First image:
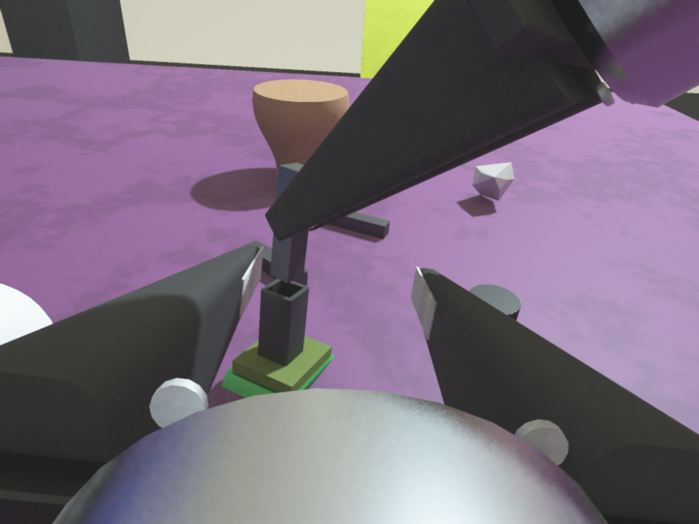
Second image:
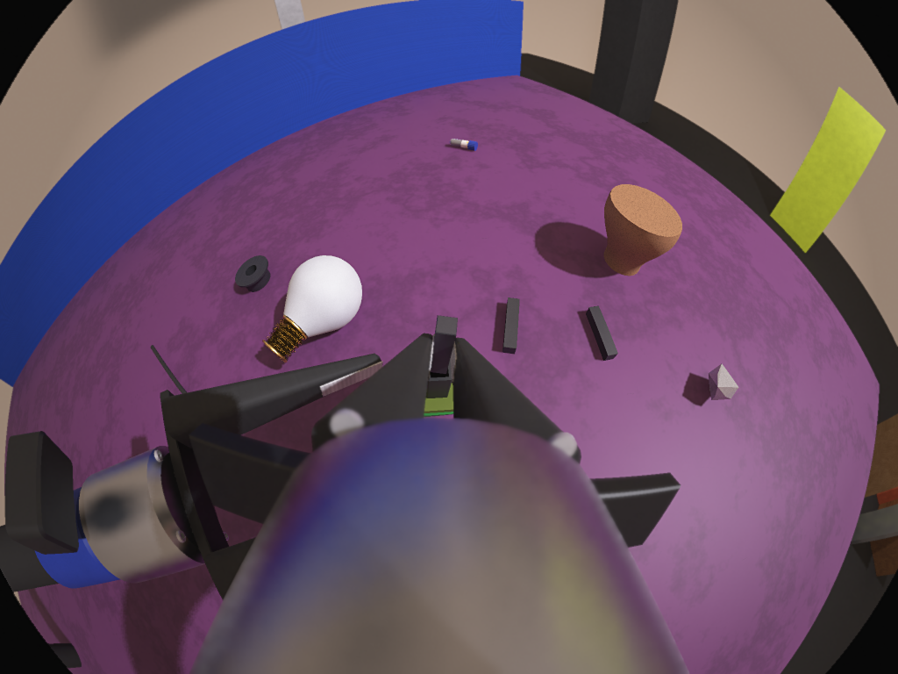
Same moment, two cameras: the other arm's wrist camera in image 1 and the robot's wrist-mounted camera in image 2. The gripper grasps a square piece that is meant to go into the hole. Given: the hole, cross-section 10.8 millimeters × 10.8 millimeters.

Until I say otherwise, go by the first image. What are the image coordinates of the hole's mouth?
(285, 288)

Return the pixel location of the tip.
(286, 276)

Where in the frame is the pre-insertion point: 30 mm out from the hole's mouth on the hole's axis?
(290, 219)

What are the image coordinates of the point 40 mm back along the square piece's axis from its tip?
(296, 179)

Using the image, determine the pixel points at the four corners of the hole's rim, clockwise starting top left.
(266, 289), (281, 279), (303, 287), (289, 297)

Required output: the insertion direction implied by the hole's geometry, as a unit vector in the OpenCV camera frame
[-0.12, 0.90, 0.42]

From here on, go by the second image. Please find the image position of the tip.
(438, 365)

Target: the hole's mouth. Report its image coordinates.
(439, 369)

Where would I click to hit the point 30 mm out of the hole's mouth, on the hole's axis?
(442, 344)

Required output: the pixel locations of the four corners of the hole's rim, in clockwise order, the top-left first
(429, 361), (447, 360), (449, 376), (430, 377)

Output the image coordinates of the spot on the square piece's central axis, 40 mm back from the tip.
(445, 330)

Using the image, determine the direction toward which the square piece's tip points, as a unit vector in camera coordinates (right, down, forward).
[-0.11, 0.49, 0.87]

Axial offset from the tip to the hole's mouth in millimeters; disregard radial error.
6.1 mm

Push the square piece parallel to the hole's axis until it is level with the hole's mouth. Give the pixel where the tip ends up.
(438, 370)

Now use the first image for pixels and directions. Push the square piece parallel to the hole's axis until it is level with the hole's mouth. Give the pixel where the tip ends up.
(285, 289)

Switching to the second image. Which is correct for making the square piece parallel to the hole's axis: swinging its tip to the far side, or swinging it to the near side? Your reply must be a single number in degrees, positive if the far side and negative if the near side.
0

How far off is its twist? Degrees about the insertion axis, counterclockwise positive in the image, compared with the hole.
-10

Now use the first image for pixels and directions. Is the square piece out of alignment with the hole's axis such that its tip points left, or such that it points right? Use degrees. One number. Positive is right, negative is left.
-1
